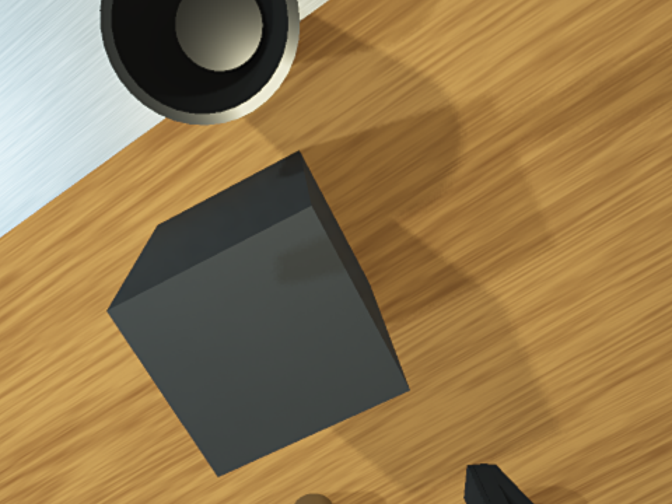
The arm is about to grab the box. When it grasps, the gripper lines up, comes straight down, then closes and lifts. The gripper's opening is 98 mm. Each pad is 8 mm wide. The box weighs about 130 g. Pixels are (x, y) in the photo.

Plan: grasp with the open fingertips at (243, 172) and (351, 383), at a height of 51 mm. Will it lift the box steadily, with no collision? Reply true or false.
true
